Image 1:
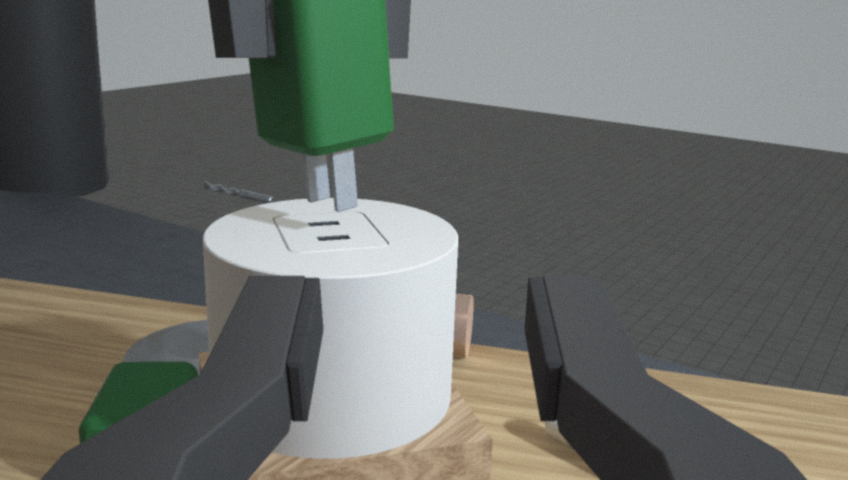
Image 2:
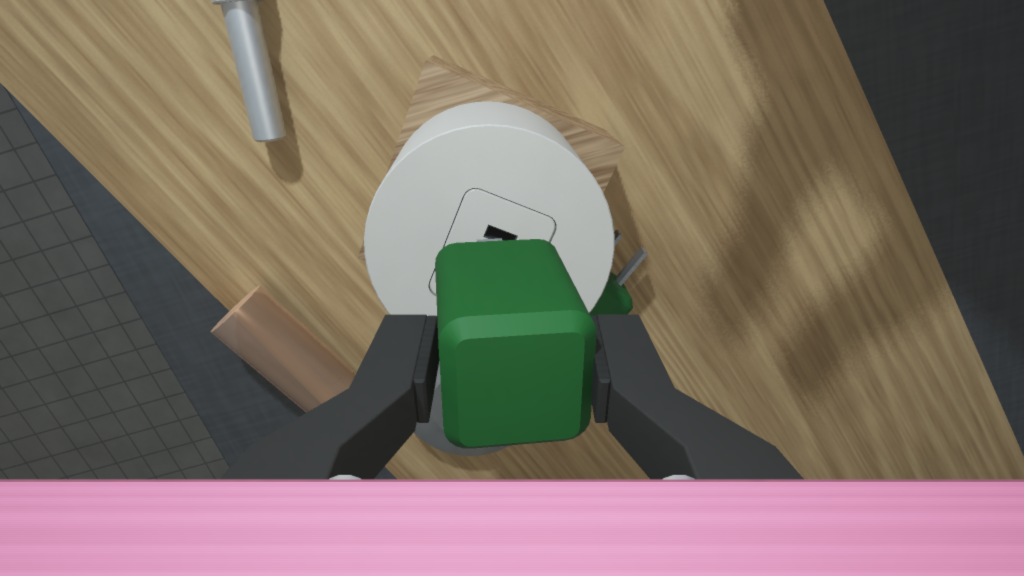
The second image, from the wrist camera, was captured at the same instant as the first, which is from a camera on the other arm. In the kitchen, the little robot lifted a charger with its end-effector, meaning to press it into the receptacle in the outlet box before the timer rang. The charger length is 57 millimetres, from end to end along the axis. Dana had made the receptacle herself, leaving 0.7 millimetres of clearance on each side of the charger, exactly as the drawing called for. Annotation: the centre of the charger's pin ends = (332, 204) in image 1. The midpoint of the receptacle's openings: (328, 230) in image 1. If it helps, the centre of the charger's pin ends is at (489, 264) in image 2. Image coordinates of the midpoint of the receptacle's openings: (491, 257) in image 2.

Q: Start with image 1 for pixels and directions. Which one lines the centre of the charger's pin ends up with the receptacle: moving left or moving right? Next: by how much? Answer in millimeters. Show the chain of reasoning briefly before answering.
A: Tip at (332, 204), receptacle at (328, 230)
Gap along the axis ≈ 7.2 mm
Pushed straight in, it lands at (332, 230)
Its miss has a component of 3.7 px right
Scale that way ≈ 3.77 px/mm
Offset = 3.7 / 3.77 = 1.0 mm
Answer: Left, 1.0 mm

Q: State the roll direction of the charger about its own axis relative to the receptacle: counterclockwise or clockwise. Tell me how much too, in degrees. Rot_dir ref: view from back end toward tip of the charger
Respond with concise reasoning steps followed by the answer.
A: Across its tip, its midline runs from (322, 207) to (342, 201)
Matched to the receptacle, that would run from (320, 206) to (344, 203)
So it's rolled about 23° counterclockwise
Answer: Counterclockwise, 23°

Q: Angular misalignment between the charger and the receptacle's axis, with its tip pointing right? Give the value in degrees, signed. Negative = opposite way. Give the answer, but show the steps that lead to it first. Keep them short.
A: Tip at (332, 204)
50 mm back along its center line: (313, 8)
If it were straight, that would be at (331, 8)
The difference has a component of 18.0 px left
At about 4.12 px/mm, that's 18.0 / 4.12 = 4.4 mm
Its back end leans asin(4.4 / 50) = 5° that way, so its tip points right
Answer: 5

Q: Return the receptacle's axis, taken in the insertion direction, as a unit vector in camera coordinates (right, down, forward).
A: [-0.03, 0.95, 0.32]

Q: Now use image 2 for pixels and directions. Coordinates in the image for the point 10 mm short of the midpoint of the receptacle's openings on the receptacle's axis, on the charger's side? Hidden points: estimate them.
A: (492, 271)

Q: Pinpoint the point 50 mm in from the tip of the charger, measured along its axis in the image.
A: (515, 370)

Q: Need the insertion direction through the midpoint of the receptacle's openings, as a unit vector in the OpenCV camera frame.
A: [-0.05, -0.39, 0.92]

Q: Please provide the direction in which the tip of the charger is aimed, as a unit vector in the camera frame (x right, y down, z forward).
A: [-0.13, -0.43, 0.90]

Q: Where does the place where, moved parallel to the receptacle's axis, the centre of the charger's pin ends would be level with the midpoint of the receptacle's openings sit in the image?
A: (489, 254)
